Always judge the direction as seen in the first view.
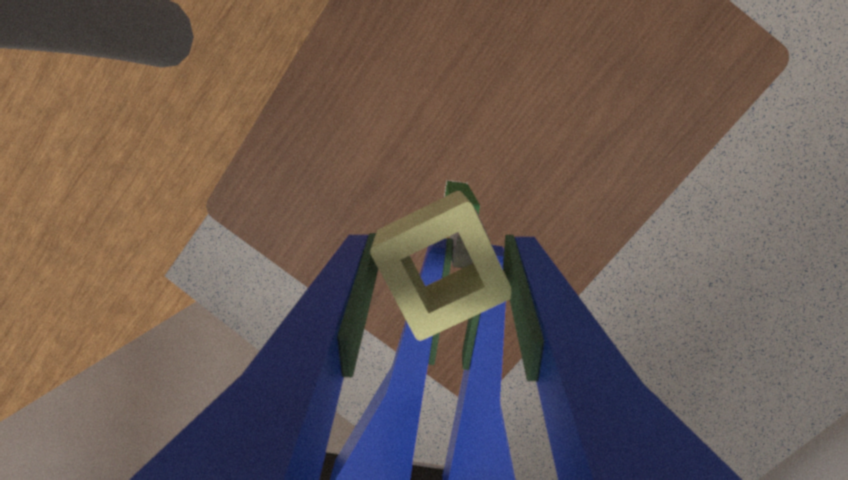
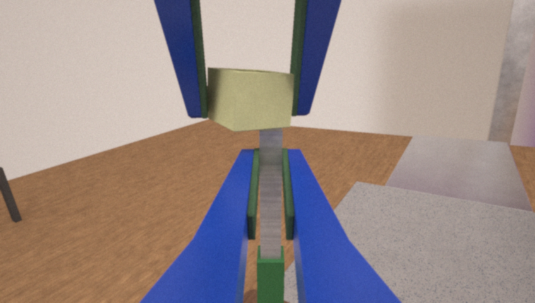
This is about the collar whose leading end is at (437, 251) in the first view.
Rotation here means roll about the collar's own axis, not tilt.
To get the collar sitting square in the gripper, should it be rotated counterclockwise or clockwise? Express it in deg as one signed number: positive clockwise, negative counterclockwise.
26
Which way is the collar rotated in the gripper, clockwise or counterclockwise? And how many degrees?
26° counterclockwise
